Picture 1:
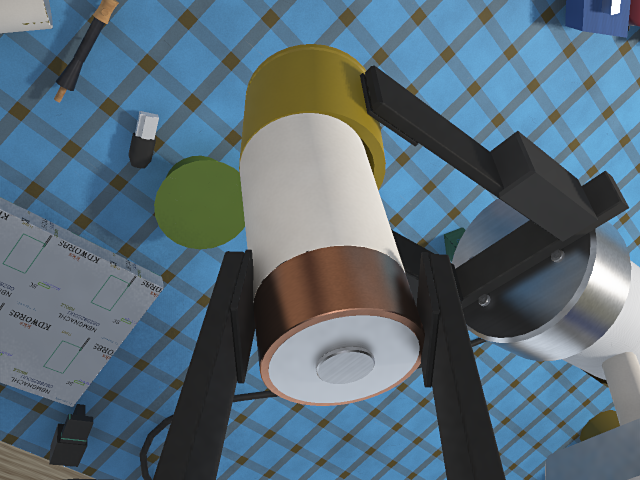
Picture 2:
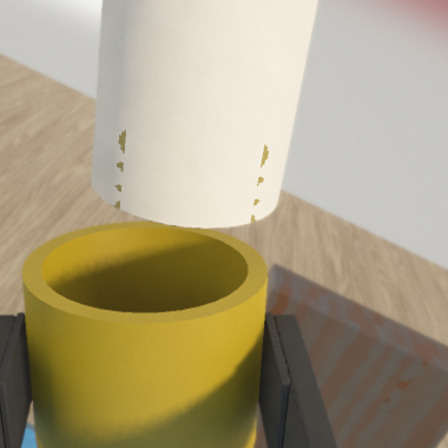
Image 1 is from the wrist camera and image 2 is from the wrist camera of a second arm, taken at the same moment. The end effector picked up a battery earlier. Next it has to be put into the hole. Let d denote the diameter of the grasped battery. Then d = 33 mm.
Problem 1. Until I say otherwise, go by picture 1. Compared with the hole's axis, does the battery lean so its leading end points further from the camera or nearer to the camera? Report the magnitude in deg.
Further, 1 degree
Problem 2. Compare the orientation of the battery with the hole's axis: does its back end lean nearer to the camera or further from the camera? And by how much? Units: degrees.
Nearer, 1 degree
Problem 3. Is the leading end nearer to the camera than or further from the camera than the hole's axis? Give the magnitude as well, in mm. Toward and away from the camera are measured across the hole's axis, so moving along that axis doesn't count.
Nearer, 11.4 mm
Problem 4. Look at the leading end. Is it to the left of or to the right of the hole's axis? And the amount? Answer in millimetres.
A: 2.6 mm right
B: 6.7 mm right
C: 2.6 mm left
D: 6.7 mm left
C
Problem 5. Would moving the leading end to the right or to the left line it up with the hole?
Right
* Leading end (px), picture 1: [303, 165]
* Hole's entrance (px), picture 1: [312, 171]
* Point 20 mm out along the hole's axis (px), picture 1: [314, 221]
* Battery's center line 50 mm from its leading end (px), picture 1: [335, 317]
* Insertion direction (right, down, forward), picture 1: [-0.03, -0.73, 0.68]
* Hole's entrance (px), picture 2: [144, 264]
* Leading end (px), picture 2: [184, 187]
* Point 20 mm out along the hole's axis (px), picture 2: [144, 150]
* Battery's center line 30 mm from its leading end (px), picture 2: [207, 10]
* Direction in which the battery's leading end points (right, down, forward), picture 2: [-0.10, 0.86, 0.50]
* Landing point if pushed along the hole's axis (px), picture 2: [183, 243]
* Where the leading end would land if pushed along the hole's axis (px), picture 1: [302, 140]
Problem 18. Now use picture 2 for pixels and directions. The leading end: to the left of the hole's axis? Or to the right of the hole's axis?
Right
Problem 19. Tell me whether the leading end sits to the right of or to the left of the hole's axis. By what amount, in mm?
Right, 6.8 mm
